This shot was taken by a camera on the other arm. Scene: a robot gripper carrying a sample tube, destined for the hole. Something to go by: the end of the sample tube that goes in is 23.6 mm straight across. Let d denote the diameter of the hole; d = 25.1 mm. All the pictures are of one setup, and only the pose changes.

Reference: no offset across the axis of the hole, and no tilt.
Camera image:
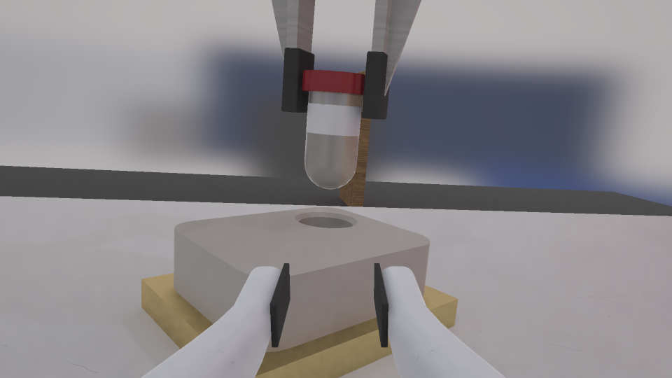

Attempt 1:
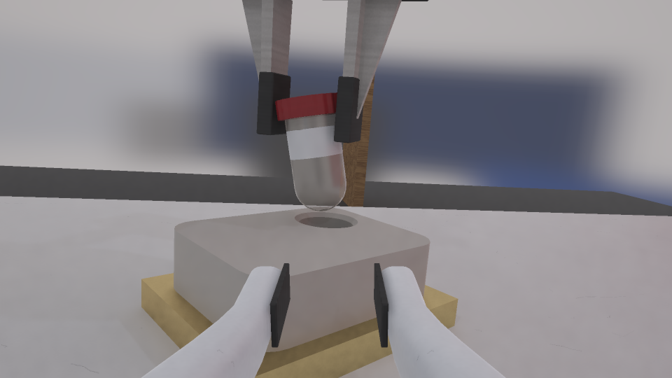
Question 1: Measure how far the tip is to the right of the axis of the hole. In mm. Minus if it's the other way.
-1
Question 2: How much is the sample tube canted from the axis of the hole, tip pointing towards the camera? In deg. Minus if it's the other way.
3
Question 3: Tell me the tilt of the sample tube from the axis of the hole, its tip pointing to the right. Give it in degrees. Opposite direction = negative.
12
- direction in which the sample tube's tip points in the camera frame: [0.13, 0.98, 0.14]

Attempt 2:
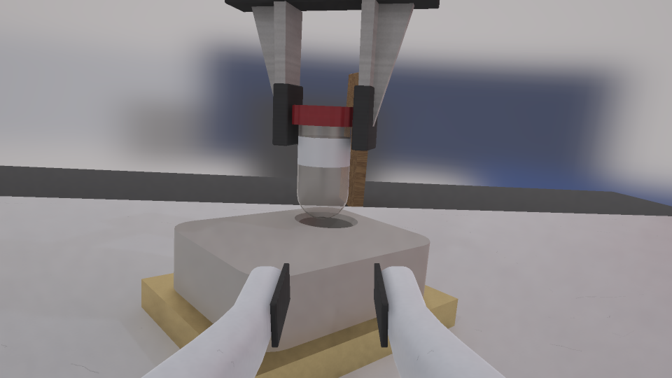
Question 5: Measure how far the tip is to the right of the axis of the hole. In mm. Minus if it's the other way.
-2
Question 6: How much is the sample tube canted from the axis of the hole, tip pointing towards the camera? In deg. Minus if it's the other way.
1
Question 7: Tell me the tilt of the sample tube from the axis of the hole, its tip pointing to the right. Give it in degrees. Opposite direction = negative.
2
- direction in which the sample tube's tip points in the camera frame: [-0.04, 0.98, 0.17]

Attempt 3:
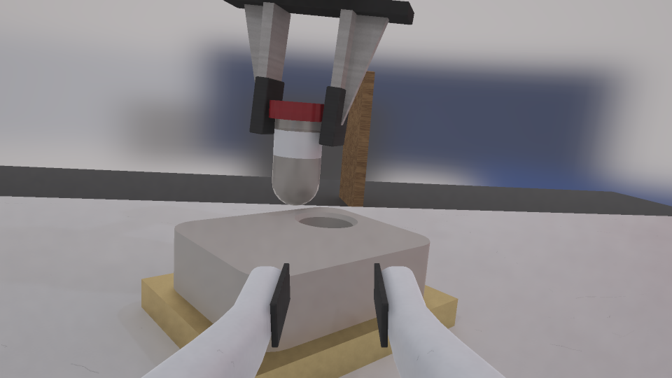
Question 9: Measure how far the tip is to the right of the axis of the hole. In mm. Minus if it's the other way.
-16
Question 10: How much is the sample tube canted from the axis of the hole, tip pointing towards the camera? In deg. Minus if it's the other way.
0
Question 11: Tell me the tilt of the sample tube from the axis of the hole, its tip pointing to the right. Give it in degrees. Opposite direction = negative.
0
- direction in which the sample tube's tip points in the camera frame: [-0.08, 0.98, 0.19]

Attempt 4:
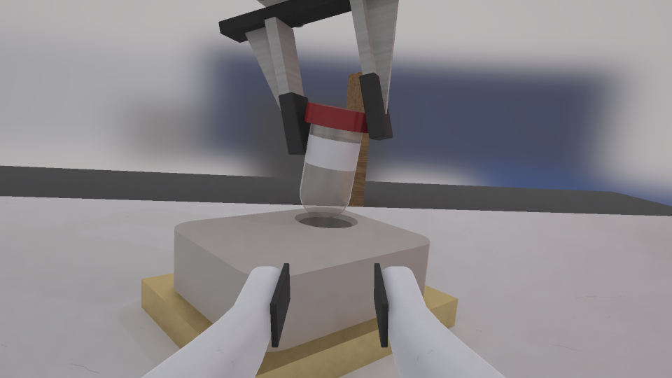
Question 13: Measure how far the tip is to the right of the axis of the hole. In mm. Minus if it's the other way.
-3
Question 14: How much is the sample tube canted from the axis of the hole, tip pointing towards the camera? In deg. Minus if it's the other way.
-1
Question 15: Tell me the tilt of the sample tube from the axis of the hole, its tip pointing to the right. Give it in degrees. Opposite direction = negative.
-6
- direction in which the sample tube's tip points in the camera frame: [-0.18, 0.96, 0.20]

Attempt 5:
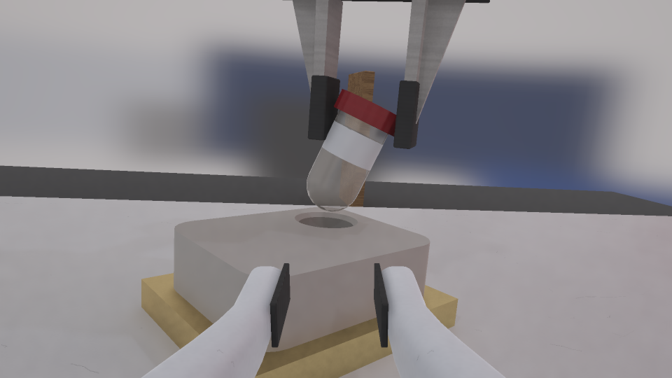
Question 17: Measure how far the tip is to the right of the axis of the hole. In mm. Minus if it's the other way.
-3
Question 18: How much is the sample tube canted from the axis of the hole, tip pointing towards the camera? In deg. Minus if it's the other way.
0
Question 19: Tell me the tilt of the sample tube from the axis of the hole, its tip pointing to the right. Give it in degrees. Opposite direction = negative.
-22
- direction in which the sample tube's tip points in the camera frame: [-0.44, 0.88, 0.16]

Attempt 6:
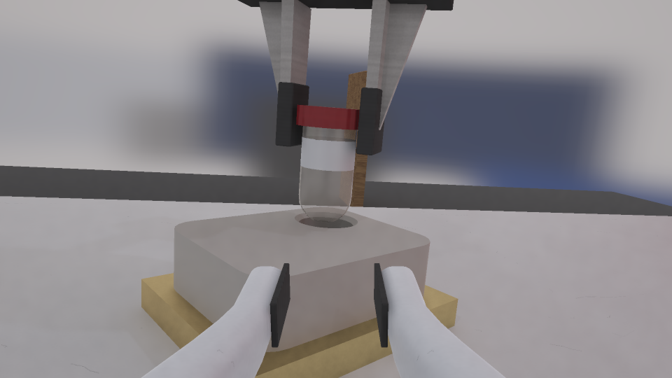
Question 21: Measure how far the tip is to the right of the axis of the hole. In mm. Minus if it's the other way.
-1
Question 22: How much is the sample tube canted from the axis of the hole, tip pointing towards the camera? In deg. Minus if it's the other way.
0
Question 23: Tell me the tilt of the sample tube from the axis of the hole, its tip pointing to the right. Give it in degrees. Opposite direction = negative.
0
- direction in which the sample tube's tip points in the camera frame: [-0.08, 0.98, 0.19]

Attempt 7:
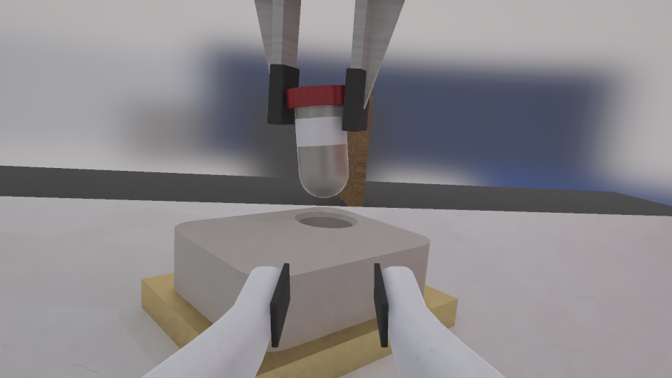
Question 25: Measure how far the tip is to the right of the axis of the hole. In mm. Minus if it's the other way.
-1
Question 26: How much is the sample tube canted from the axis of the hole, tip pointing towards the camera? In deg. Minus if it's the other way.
3
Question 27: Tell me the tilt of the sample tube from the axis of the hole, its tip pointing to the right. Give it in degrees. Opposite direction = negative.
8
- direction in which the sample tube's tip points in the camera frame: [0.06, 0.99, 0.14]
